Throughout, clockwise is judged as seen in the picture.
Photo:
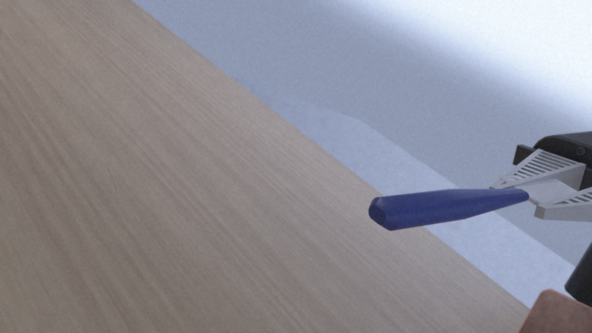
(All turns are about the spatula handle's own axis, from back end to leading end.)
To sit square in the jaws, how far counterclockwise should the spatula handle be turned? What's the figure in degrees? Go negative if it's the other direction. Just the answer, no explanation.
9

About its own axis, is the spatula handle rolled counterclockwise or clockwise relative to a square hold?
clockwise
